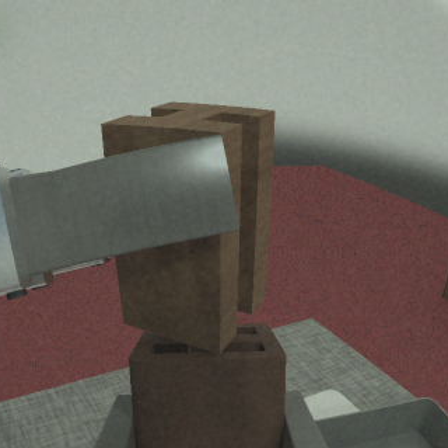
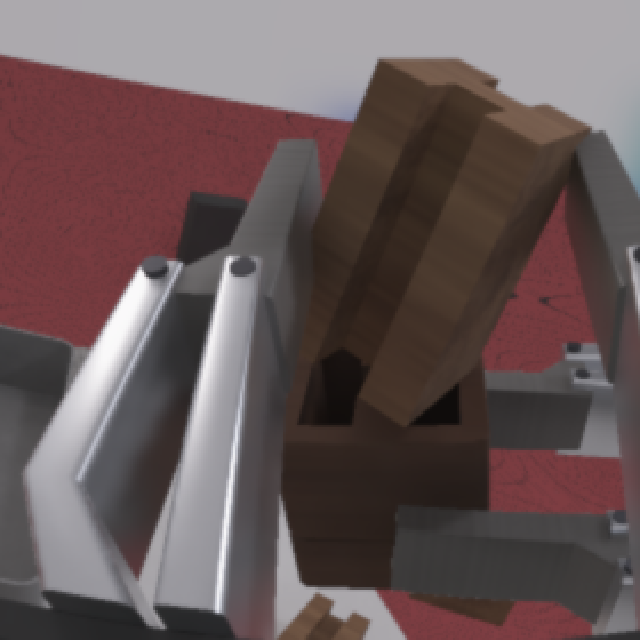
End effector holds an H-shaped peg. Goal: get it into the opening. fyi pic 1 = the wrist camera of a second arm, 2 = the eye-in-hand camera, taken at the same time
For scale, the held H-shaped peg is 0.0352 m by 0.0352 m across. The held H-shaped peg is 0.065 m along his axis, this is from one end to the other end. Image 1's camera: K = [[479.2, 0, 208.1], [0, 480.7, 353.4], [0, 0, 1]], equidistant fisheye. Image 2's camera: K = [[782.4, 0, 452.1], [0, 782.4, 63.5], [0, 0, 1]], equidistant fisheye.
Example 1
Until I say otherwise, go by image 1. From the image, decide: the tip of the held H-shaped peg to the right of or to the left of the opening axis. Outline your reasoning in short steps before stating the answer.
Tip at [196, 310], opening at [207, 338]
Gap along the axis ≈ 9.9 mm
Pushed straight in, it lands at [197, 338]
Its miss has a component of 9.9 px to the left
Scale that way ≈ 2.93 px/mm
Offset = 9.9 / 2.93 = 3.4 mm
Answer: left

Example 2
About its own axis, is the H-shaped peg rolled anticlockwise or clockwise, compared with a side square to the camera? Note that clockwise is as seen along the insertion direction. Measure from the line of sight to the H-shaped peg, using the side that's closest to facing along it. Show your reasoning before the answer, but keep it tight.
Across its tip, its midline runs from [152, 297] to [244, 324]
Square to the camera, that would run from [144, 311] to [248, 308]
So it's rolled about 30° clockwise
Answer: clockwise

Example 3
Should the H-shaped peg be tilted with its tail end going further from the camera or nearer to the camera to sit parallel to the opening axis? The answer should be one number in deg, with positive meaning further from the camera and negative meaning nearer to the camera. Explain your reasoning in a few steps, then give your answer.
If it were straight, the H-shaped peg would be seen about 80° from end-on
It's seen about 56° from end-on
Its tail end leans 80 - 56 = 24° nearer to the camera, so its tip points further from the camera
Answer: 24

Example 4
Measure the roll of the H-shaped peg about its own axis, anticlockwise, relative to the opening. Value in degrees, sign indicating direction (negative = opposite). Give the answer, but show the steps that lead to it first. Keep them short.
Across its tip, its midline runs from [152, 297] to [244, 324]
Matched to the opening, that would run from [144, 311] to [248, 309]
So it's rolled about 28° clockwise
Answer: -28

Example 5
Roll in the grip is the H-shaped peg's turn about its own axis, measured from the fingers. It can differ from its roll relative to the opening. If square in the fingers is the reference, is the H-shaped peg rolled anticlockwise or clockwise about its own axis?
clockwise
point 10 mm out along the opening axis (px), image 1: [206, 309]
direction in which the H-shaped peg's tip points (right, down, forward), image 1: [0.01, 0.78, 0.63]
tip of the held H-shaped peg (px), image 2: [378, 353]
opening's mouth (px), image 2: [383, 379]
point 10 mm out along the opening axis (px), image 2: [380, 344]
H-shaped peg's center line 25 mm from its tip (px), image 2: [418, 263]
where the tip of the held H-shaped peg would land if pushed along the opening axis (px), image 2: [381, 387]
